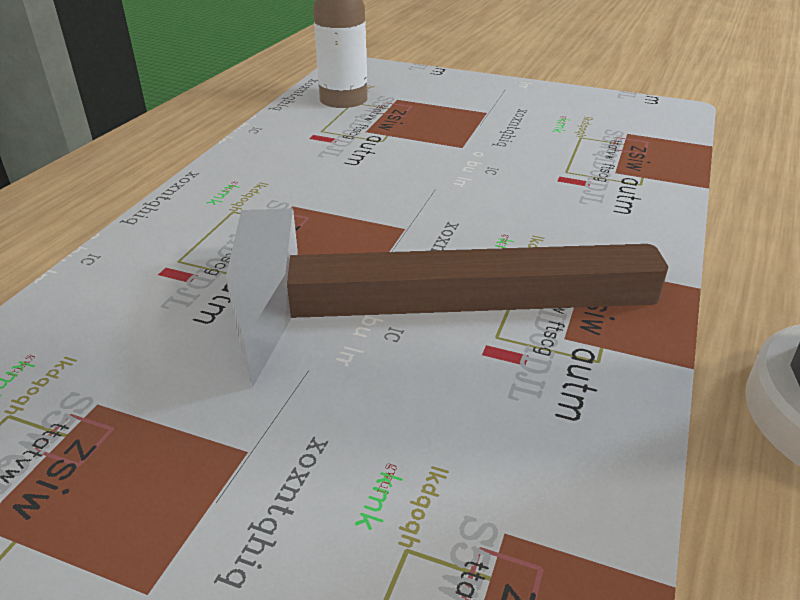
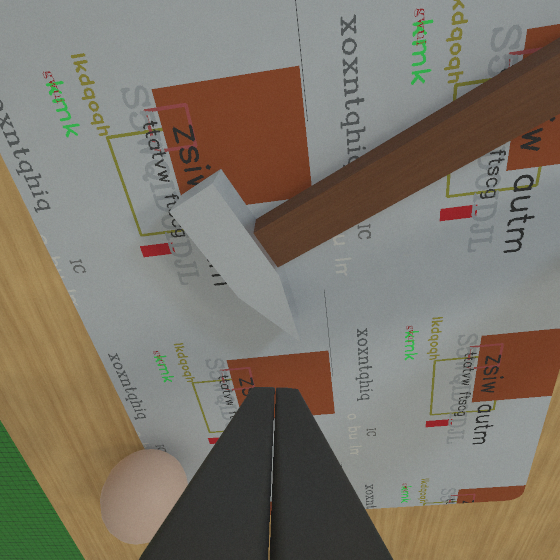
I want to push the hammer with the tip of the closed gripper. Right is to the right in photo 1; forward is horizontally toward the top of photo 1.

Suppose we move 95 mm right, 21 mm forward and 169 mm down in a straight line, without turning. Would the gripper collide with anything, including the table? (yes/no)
yes
